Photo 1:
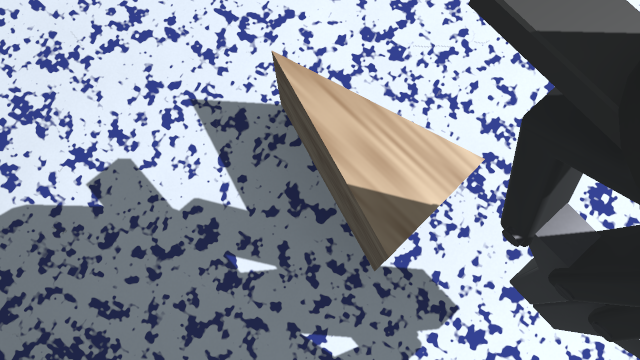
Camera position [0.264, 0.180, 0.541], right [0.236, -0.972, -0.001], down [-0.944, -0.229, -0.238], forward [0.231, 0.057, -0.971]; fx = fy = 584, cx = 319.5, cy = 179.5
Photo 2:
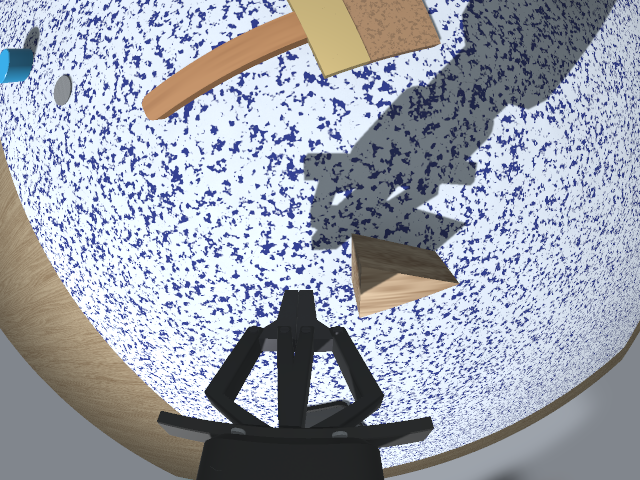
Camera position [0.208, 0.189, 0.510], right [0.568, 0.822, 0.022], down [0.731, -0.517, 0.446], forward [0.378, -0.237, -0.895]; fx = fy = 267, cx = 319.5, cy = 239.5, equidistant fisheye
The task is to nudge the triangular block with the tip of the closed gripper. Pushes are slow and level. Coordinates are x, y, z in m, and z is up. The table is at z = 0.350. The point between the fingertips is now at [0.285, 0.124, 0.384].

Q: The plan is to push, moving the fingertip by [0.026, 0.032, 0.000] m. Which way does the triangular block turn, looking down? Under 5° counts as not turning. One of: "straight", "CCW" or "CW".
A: CCW

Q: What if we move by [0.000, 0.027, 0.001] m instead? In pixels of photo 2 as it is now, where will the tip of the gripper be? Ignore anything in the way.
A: [337, 275]
